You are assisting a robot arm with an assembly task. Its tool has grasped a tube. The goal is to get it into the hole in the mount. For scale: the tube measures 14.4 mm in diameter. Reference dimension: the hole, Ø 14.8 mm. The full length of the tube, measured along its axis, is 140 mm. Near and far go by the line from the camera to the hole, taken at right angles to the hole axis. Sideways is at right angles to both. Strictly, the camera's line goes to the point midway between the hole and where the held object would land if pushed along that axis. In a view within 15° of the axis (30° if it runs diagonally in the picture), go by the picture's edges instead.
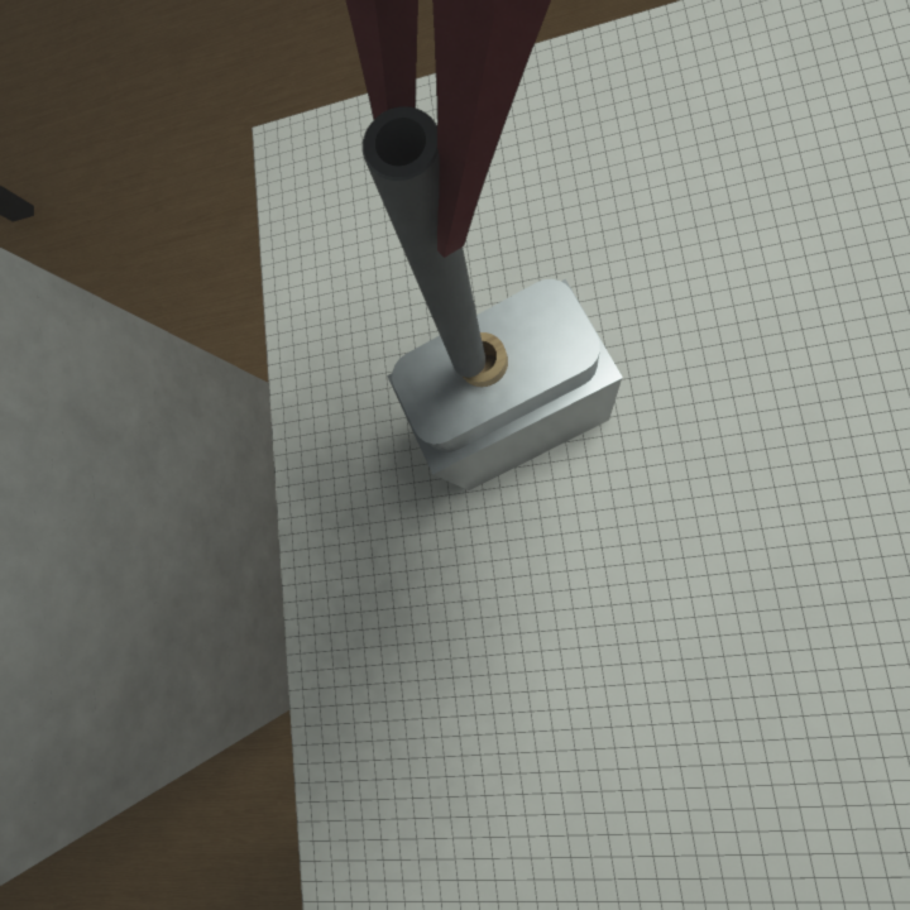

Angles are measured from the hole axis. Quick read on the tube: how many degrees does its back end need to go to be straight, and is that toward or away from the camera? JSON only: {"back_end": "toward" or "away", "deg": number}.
{"back_end": "away", "deg": 4}
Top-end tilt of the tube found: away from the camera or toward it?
The top end is tilted 4° toward the camera.
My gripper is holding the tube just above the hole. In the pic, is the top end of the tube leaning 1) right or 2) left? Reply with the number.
1
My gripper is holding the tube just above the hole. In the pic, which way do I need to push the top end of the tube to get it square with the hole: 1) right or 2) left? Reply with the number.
2
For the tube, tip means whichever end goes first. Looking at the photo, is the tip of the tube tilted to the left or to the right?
To the left.
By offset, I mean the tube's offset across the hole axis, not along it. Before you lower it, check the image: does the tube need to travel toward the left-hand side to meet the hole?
No
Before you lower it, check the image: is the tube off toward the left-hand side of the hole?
Yes
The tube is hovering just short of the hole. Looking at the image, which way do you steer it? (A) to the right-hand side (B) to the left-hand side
A
